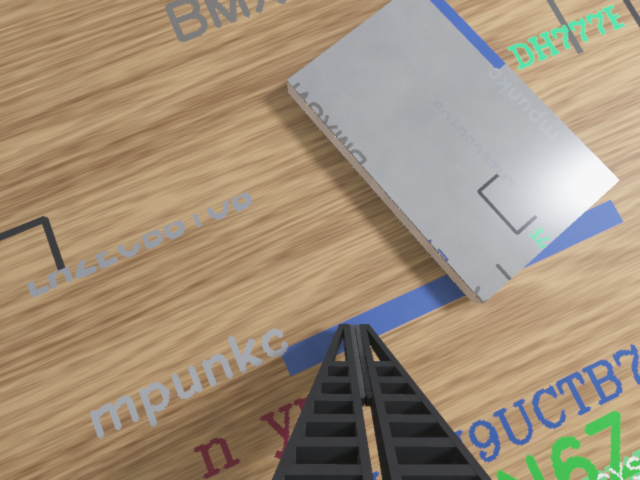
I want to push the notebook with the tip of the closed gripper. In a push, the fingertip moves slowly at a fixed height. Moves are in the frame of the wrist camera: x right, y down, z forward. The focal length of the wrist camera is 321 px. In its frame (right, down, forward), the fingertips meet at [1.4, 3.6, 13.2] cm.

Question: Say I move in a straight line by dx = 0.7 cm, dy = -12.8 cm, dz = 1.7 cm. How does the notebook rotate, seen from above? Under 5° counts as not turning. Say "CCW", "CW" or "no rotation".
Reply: CW

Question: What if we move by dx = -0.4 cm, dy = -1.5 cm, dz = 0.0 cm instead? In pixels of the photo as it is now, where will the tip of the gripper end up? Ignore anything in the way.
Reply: [344, 293]

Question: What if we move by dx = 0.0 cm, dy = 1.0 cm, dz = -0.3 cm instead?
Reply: [354, 355]

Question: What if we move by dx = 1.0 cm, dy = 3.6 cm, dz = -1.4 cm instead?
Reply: [385, 436]
